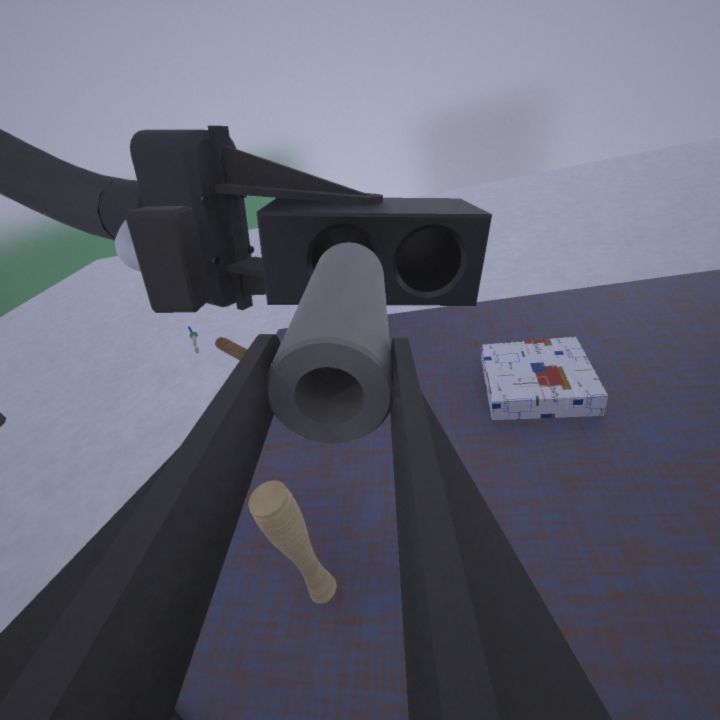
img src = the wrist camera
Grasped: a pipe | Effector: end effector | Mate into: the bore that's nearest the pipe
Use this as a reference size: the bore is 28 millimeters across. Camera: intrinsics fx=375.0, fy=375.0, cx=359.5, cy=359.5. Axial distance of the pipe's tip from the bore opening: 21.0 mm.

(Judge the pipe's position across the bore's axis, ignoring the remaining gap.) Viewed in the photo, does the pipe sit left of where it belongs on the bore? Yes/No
No
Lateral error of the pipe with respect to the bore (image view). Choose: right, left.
Right
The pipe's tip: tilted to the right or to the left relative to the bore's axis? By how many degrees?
2.6 degrees right
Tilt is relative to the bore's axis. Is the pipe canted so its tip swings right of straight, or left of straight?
Right
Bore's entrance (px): (343, 262)
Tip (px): (349, 277)
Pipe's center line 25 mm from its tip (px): (345, 301)
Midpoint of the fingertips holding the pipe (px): (335, 356)
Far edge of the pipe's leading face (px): (347, 309)
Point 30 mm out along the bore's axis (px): (342, 284)
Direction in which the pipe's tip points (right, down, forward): [0.03, -0.50, 0.87]
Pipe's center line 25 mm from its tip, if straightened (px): (348, 301)
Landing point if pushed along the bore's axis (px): (349, 262)
